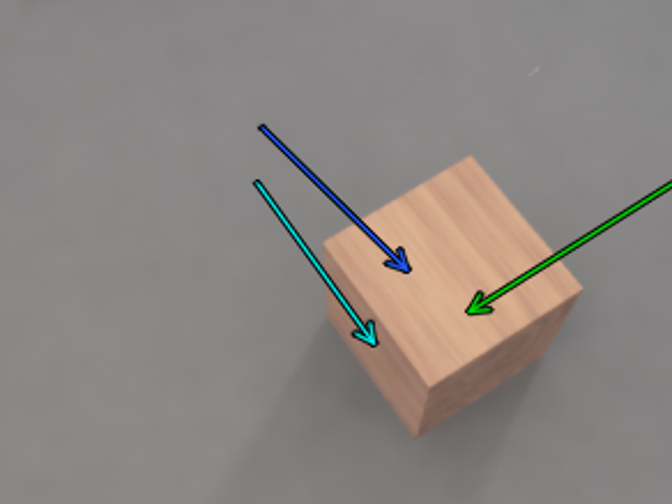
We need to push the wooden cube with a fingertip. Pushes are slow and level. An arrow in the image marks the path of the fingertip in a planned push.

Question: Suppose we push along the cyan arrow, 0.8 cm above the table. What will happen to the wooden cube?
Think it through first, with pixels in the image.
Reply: The push goes from (257, 182) to (373, 343).
In the image, it goes mostly down.
The center of mass is at (442, 303). Projected to the push's height, it's at (437, 321).
The push's line passes left of the center of mass.
Pushing down, left of the center of mass, turns it counterclockwise.
Answer: It slides, and turns counterclockwise by about 20° (seen from above).
